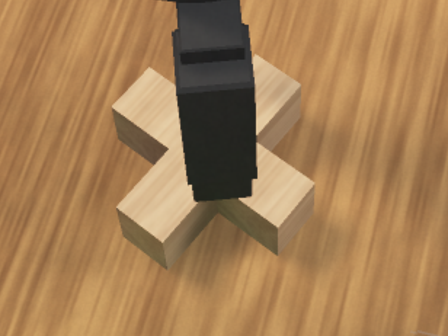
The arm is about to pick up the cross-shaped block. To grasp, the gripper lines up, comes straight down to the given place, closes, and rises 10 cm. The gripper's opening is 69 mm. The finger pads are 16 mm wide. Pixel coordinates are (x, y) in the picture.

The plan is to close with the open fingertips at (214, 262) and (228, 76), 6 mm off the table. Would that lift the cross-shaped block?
Yes.
